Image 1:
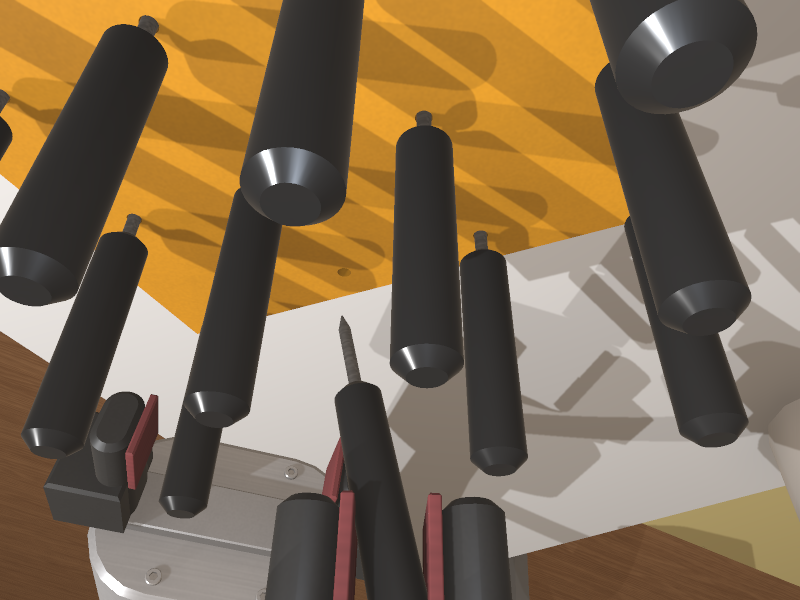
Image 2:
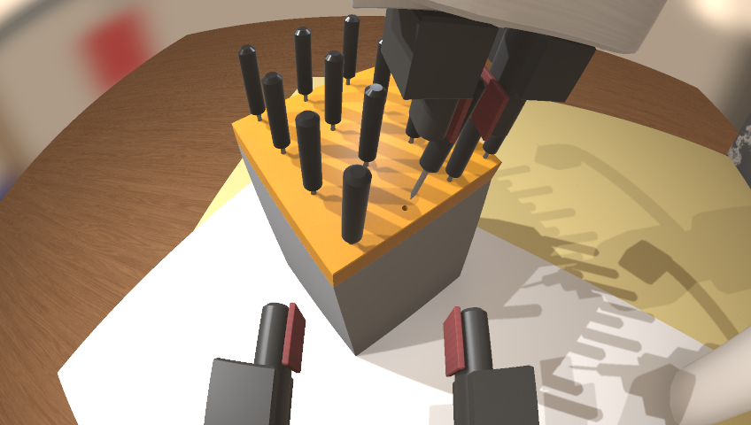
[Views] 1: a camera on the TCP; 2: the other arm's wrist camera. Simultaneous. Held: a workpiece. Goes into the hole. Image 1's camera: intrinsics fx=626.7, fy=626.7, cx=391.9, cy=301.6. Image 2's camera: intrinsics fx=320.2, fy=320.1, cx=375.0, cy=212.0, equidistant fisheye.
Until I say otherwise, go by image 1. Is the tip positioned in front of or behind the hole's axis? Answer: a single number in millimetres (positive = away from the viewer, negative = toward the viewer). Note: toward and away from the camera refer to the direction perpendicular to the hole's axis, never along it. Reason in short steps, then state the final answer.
Image 1: tip at x=341, y=316, hole at x=344, y=272
Image 2: tip at x=410, y=198, hole at x=404, y=208
Let g be the gap along the axis, d the offset away from image 1's camera, and s the offset to the right in image 1
s ≈ 0.3 mm
In image 1 it looks 9.4 mm out along the axis: 0.78 g + 0.63 d = 9.4
In image 2 it looks 4.8 mm out along the axis: 0.55 g - 0.75 d + 0.36 s = 4.8
Solving: g = 10.7 mm, d = 1.6 mm
Answer: +1.6

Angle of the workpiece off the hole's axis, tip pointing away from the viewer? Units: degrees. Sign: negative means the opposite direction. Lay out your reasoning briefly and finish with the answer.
If it were straight, the workpiece would be seen about 55° from end-on
It's seen about 48° from end-on
Its tail end leans 55 - 48 = 7° toward the viewer, so its tip points away from the viewer
Answer: +7

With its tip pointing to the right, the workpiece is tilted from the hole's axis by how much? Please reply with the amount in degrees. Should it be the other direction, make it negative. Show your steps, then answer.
Tip at x=341, y=316
50 mm back along its center line: x=386, y=541
If it were straight, that would be at x=321, y=559
The difference has a component of 62.3 px to the right
At about 6.05 px/mm, that's 62.3 / 6.05 = 10.3 mm
Its tail end leans asin(10.3 / 50) = 12° that way, so its tip points to the left
Answer: -12
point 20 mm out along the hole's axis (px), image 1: x=337, y=348
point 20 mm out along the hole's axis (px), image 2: x=413, y=183
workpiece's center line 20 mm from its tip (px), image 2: x=428, y=167
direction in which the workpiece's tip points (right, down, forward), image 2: [-0.29, 0.62, 0.73]
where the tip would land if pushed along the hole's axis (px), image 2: x=406, y=211
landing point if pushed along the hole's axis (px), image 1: x=345, y=277

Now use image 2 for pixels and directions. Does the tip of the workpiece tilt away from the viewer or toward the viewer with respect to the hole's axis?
toward
